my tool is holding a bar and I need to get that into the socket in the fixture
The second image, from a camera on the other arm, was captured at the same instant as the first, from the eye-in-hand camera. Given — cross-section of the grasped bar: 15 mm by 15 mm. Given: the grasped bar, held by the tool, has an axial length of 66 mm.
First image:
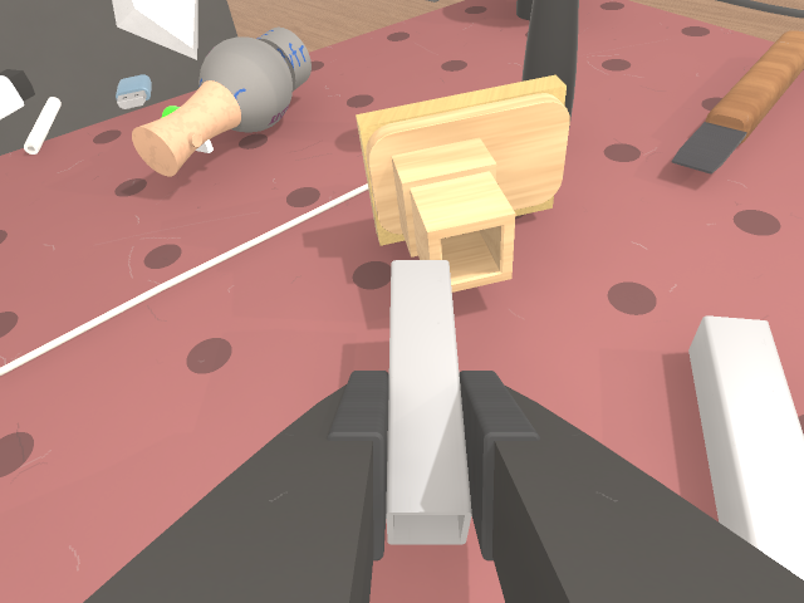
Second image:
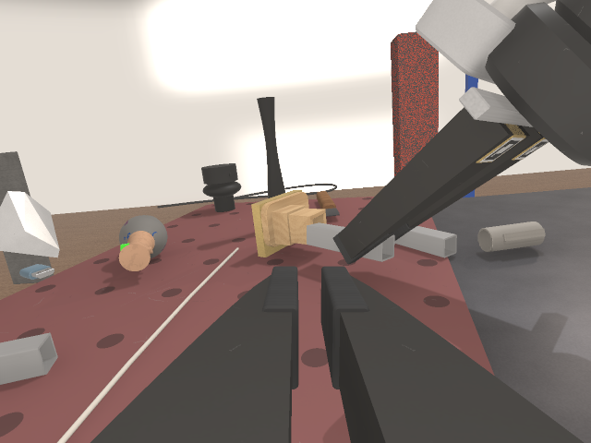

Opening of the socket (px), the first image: [472, 257]
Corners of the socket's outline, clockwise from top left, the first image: [441, 240], [502, 226], [500, 272], [444, 285]
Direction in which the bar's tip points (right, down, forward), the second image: [-0.68, -0.12, 0.72]
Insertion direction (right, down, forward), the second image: [-0.82, -0.06, 0.57]

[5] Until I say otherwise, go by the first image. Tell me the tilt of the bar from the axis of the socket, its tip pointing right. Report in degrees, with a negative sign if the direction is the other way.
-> 12
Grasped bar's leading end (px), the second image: [313, 233]
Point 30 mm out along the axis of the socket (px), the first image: [510, 337]
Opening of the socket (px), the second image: [319, 226]
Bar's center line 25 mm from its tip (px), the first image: [422, 354]

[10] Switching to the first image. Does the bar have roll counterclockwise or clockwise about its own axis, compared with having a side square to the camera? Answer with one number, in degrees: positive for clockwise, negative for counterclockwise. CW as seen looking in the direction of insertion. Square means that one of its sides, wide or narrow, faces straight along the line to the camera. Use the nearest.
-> 3
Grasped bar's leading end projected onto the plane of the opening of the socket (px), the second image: [308, 233]

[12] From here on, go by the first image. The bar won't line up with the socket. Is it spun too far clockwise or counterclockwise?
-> It's spun 6° too far clockwise.

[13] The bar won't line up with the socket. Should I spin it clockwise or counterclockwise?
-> Spin it 6° counterclockwise.
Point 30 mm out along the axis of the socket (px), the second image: [353, 229]
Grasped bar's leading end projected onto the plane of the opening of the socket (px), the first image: [416, 271]
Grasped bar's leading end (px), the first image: [419, 281]
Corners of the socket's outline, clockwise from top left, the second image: [313, 219], [323, 214], [325, 233], [314, 239]
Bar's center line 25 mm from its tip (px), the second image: [338, 238]
